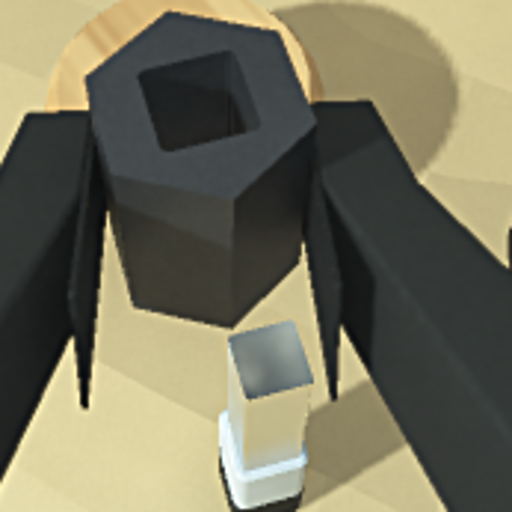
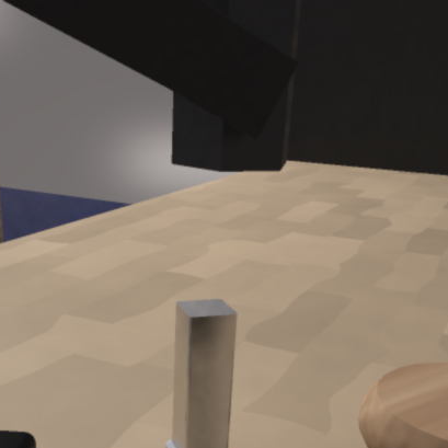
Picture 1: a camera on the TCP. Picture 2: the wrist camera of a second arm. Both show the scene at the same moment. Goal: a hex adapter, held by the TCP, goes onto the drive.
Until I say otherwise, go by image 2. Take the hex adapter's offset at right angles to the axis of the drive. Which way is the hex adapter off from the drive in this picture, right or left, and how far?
Right, 3.1 mm
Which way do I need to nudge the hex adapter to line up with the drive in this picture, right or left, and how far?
Left, 3.1 mm
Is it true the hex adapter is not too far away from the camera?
No
